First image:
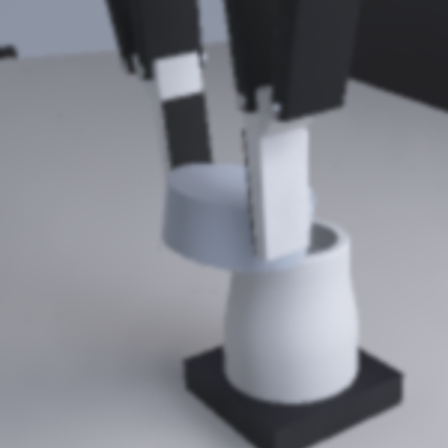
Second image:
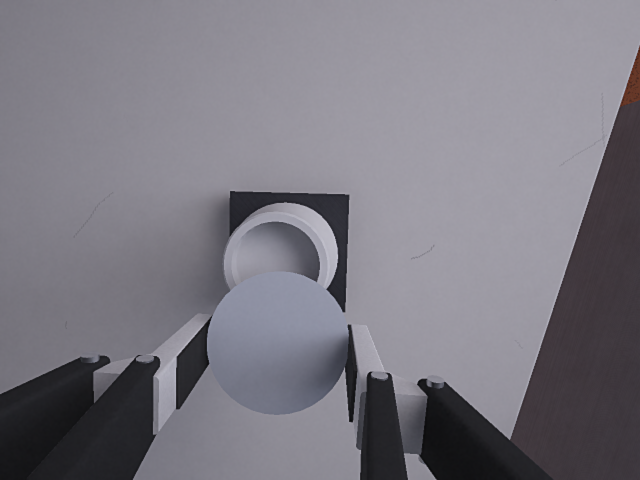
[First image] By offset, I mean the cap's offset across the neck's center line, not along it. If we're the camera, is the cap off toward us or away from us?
toward us
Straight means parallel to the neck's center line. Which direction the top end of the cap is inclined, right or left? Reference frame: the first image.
It is inclined to the right.
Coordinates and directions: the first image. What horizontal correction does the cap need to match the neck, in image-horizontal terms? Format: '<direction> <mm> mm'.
right 20.3 mm
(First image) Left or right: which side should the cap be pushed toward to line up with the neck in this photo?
right
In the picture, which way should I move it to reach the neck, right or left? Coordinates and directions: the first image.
right
